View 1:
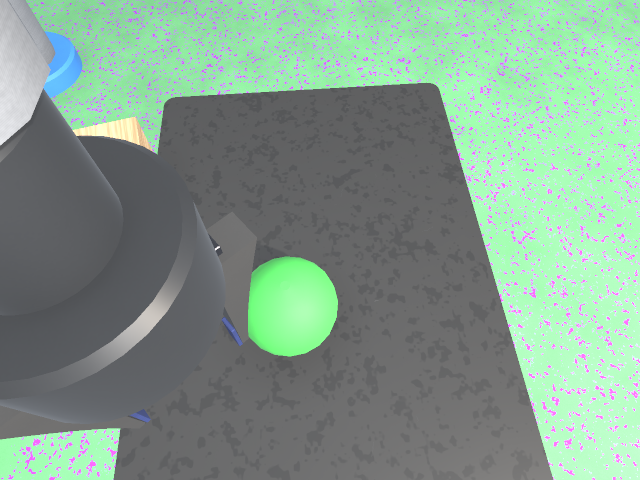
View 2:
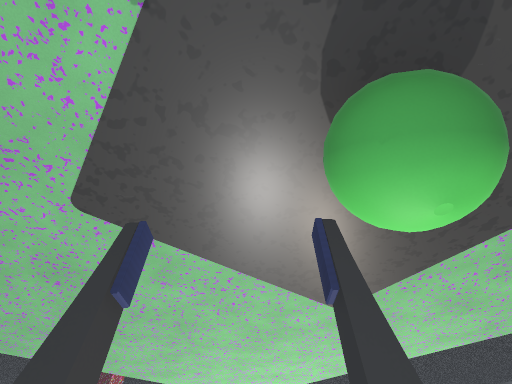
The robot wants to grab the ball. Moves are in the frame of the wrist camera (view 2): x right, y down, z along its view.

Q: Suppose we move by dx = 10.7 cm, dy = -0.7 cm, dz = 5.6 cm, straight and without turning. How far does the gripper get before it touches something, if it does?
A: About 2.2 cm

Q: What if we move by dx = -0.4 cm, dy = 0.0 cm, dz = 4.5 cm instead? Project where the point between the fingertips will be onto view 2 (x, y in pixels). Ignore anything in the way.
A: (232, 216)

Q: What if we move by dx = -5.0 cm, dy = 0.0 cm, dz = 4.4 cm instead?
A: (146, 216)

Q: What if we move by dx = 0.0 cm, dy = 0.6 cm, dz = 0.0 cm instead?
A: (231, 243)

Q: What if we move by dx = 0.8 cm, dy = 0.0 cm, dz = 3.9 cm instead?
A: (254, 217)

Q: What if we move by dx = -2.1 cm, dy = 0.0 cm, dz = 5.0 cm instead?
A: (201, 215)

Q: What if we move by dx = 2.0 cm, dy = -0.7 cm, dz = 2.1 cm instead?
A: (278, 205)

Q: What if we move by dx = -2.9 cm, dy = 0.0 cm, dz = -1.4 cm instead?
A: (138, 233)

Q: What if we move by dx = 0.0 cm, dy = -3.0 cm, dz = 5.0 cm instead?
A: (239, 161)
